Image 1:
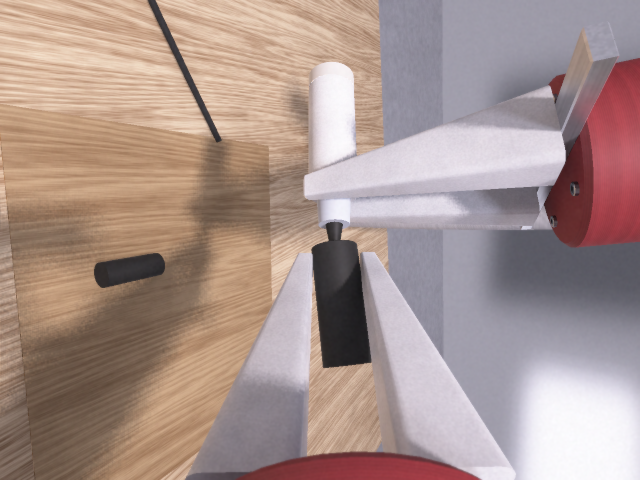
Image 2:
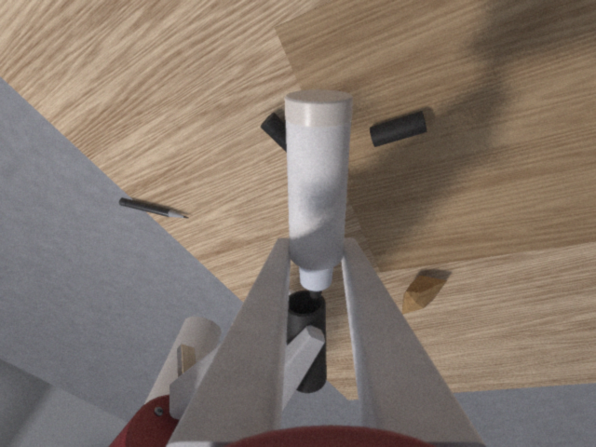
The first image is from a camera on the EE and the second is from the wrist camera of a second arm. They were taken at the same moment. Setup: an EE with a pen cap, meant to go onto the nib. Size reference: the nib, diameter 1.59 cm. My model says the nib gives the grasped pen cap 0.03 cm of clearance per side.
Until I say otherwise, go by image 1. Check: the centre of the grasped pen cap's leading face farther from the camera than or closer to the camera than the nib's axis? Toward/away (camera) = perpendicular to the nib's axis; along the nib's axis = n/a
closer
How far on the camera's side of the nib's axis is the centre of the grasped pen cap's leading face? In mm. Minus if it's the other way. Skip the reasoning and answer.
5.4
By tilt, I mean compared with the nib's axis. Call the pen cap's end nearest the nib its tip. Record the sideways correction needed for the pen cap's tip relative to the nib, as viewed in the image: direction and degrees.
Right, 5°
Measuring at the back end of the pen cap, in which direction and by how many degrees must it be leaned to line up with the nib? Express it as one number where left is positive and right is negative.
+5°
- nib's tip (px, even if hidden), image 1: (334, 244)
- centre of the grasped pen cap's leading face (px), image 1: (334, 246)
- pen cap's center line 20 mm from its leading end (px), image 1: (339, 292)
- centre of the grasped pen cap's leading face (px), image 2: (304, 302)
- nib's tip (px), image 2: (315, 296)
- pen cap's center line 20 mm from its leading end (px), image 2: (306, 335)
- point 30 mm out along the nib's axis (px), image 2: (314, 340)
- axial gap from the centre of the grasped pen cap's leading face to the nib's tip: 2.6 mm
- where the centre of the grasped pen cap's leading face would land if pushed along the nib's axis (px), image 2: (304, 298)
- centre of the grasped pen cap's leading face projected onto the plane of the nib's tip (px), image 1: (334, 240)
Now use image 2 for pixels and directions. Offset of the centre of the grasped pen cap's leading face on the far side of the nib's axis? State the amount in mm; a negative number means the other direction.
-1.5
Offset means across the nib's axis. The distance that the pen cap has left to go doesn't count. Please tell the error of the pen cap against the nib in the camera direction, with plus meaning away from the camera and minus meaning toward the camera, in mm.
-1.5 mm
